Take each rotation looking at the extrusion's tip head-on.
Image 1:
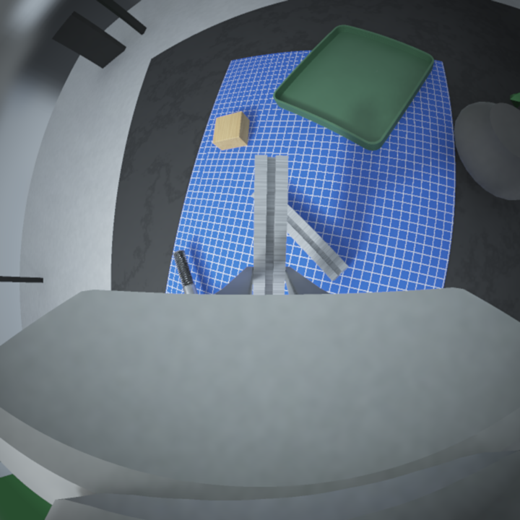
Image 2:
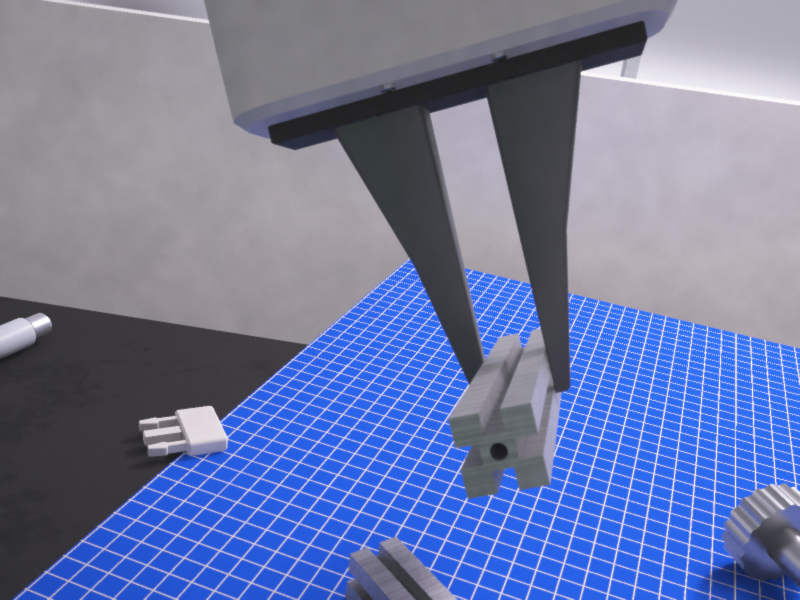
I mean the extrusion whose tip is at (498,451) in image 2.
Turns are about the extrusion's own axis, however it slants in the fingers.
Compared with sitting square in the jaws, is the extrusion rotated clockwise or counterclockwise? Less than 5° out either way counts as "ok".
ok
